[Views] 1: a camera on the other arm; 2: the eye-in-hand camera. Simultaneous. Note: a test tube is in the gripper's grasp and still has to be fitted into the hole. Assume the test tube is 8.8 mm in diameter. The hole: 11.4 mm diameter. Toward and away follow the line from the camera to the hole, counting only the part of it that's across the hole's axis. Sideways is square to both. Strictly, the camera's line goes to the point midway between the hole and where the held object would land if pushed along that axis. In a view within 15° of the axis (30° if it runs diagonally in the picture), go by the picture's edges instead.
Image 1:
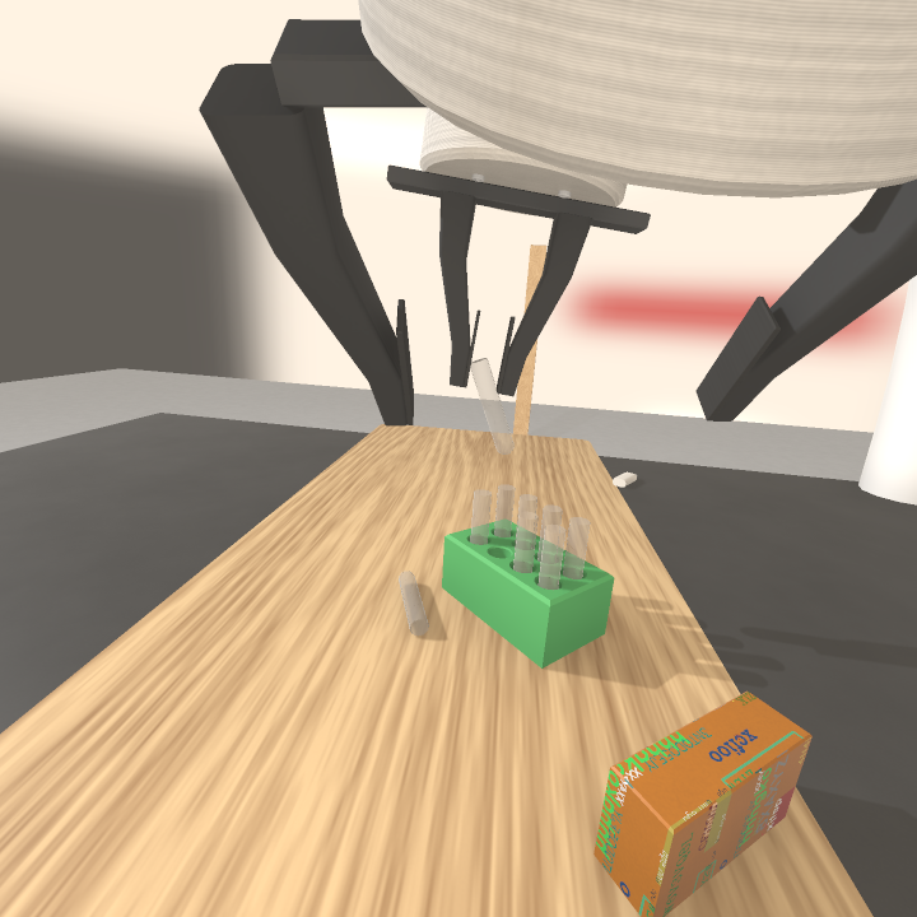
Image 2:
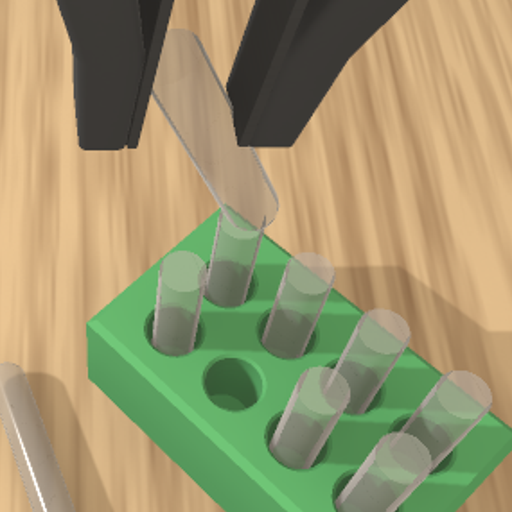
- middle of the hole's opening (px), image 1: [500, 552]
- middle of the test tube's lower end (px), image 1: [507, 453]
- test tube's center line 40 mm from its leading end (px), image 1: [482, 374]
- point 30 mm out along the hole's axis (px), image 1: [505, 494]
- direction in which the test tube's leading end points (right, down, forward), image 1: [0.31, 0.91, 0.27]
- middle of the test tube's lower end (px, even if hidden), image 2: [257, 216]
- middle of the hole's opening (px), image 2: [234, 382]
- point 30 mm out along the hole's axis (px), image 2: [253, 317]
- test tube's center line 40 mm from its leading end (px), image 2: [184, 83]
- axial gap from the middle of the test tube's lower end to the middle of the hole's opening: 0.0472 m
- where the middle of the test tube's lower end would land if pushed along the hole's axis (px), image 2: [226, 335]
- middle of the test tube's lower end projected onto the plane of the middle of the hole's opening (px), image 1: [499, 542]
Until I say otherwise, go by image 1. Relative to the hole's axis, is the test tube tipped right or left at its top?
left
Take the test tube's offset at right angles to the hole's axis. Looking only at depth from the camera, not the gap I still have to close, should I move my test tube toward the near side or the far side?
Toward the near side.
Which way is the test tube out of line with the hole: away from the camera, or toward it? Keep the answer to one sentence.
It is out of line away from the camera.
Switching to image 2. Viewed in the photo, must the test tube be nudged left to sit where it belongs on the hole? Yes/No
No
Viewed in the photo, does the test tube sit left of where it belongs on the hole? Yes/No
Yes
